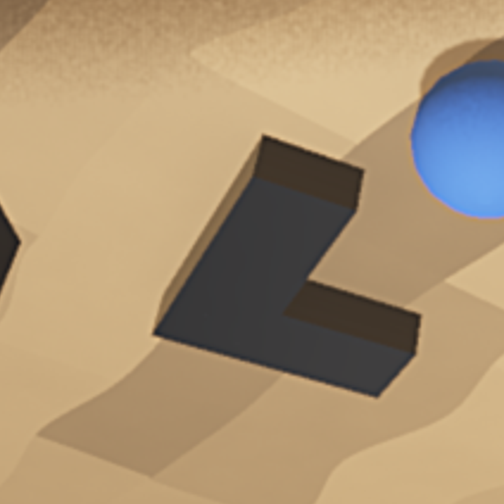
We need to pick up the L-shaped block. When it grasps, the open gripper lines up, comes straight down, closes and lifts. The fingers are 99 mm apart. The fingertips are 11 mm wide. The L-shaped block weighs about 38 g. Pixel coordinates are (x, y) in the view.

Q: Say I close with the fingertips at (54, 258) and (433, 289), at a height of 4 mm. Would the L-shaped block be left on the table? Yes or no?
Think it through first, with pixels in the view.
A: Way in: clear.
The fingers overlap it by 9 mm from their tips.
Width at the pads: 32 mm
Once gripped, the pads press on it about 20° from head-on.
Weight: about 38 g
Center of mass: (282, 284), 11 mm horizontally from the middle of where it's gripped
The pads can hold that.
Answer: No
